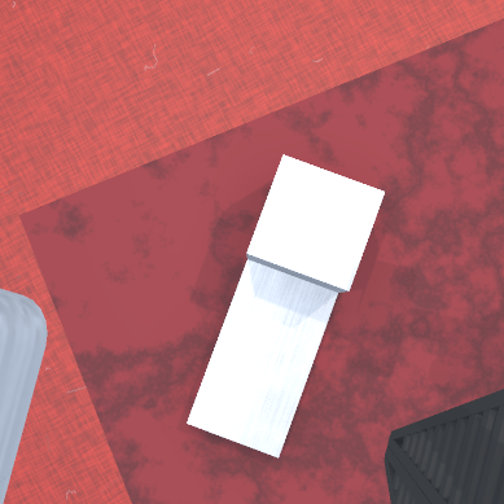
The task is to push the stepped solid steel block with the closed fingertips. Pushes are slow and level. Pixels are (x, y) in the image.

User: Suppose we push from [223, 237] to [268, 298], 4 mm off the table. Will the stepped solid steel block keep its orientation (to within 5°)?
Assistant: No.
